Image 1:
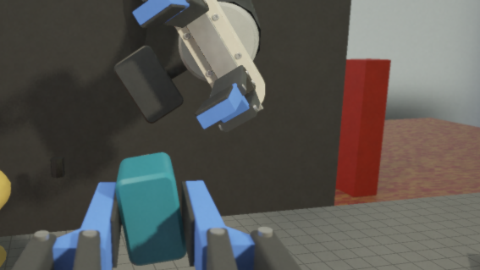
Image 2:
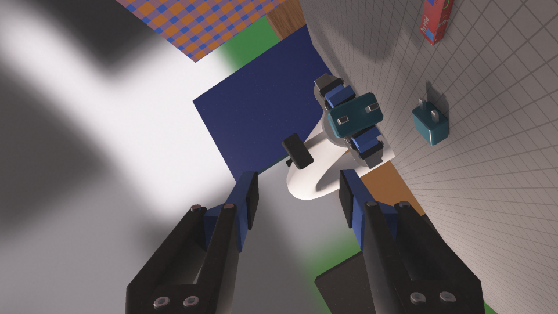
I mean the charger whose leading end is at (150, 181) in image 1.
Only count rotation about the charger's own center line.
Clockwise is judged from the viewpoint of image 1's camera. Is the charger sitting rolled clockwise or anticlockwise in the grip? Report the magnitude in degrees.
9° anticlockwise
